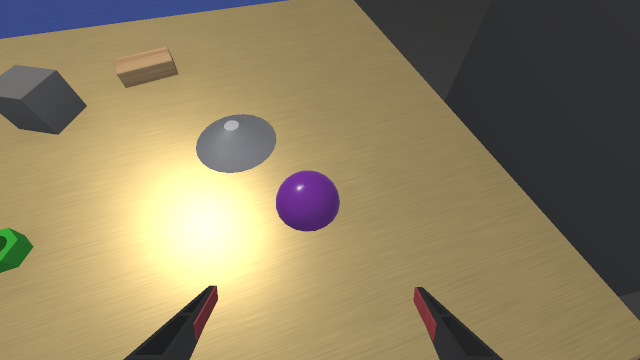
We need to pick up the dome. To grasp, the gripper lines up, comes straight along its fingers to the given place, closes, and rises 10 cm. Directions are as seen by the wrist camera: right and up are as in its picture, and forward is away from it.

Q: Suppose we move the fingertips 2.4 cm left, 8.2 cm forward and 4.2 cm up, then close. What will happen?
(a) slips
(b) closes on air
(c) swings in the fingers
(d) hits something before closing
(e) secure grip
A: e
